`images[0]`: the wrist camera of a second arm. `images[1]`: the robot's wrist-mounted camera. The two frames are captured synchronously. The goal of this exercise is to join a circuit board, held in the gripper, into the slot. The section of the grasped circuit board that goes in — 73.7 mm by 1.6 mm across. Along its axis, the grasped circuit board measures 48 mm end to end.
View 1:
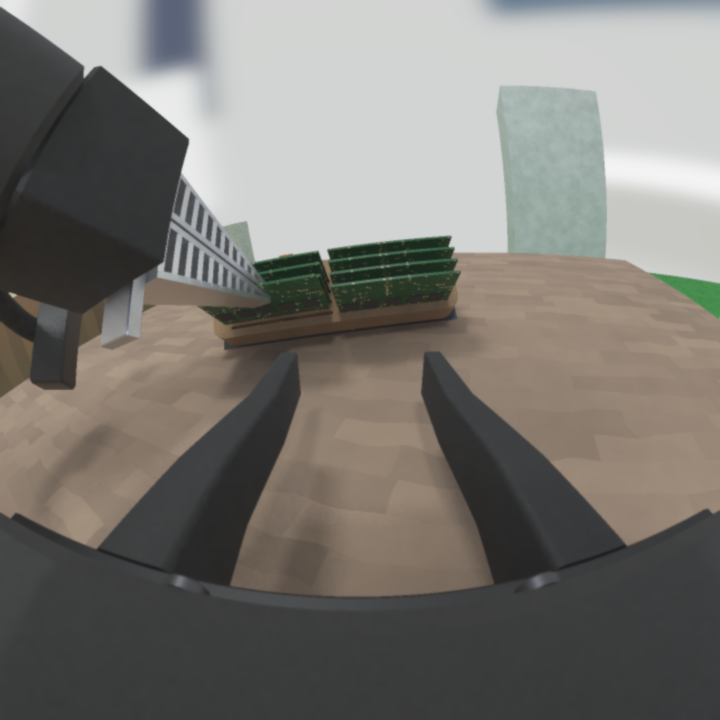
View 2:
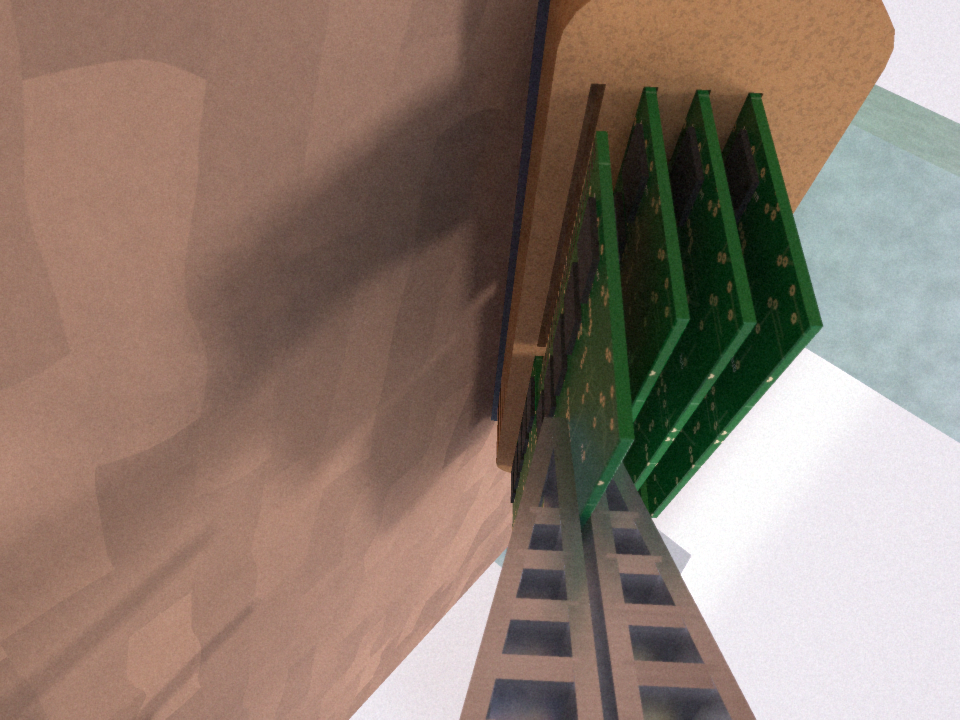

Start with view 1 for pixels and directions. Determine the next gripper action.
It's lined up and straight, so guide it straight in.

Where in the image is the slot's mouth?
x=279, y=320

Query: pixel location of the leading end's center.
x=275, y=315

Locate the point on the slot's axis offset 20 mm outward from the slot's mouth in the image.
x=270, y=310

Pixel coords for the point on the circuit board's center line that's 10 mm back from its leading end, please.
x=270, y=310

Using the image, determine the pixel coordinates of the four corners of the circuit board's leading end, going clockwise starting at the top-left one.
x=227, y=322, x=327, y=306, x=327, y=308, x=227, y=325

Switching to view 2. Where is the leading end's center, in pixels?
x=564, y=287

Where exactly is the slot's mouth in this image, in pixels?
x=562, y=247

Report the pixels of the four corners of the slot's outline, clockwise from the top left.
x=589, y=88, x=604, y=89, x=546, y=345, x=537, y=344

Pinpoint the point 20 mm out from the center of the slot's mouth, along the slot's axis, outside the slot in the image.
x=565, y=332

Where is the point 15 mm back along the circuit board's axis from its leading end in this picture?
x=566, y=355

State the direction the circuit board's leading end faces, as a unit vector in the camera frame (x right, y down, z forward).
[0.04, -0.86, 0.51]

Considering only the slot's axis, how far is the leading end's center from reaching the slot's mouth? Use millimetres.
10.0 mm

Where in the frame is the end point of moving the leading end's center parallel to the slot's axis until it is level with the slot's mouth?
x=562, y=247

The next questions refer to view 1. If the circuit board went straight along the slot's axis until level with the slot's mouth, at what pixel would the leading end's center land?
x=279, y=320
